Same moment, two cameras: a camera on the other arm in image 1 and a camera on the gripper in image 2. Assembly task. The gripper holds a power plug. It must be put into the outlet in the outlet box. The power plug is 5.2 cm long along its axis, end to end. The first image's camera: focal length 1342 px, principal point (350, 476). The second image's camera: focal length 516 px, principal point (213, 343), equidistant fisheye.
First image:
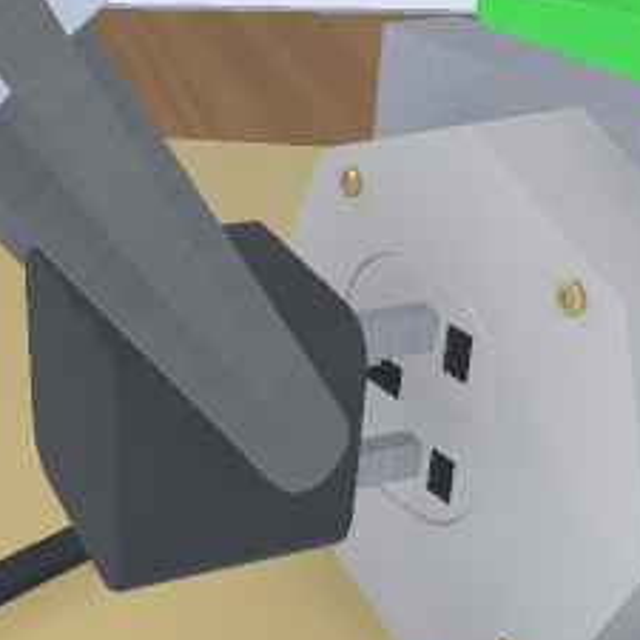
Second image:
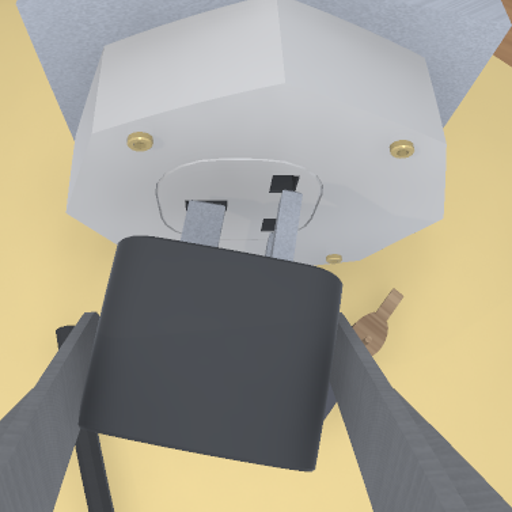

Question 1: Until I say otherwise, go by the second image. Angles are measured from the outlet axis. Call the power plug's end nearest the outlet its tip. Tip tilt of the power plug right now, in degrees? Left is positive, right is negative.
-11°
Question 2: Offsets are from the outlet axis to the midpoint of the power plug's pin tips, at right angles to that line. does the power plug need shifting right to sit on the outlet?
no
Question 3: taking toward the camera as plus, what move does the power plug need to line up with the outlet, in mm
-6.3 mm
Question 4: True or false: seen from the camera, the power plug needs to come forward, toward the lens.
False
